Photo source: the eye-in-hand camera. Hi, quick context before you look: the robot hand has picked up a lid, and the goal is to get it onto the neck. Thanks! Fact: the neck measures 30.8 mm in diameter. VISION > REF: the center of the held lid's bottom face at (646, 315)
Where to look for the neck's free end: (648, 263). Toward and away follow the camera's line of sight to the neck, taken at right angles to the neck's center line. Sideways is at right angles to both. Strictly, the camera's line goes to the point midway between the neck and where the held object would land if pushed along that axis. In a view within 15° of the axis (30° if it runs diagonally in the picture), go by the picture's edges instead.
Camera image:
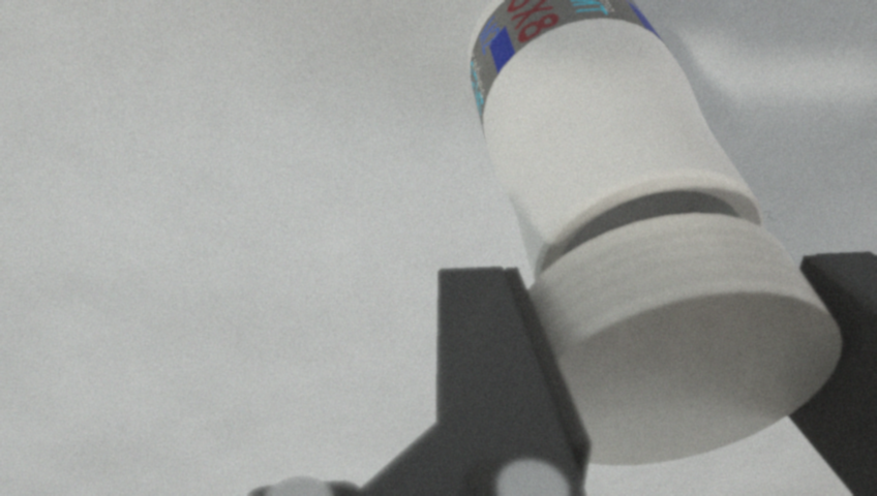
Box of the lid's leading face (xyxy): [510, 212, 789, 391]
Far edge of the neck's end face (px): (672, 320)
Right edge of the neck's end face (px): (760, 219)
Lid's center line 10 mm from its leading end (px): (675, 383)
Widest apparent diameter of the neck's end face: 230 px
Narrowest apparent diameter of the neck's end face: 139 px
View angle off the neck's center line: 51°
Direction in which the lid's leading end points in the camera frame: [-0.09, -0.70, 0.70]
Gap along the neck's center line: 8.1 mm
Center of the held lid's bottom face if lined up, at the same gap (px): (669, 309)
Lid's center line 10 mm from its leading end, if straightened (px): (675, 383)
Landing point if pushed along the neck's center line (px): (627, 268)

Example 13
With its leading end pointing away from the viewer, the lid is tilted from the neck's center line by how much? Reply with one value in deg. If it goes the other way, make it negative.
0

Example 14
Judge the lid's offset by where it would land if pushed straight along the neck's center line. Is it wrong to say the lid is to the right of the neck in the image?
Yes

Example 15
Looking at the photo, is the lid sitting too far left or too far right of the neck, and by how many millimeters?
Too far left, 2.8 mm
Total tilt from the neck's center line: 0°
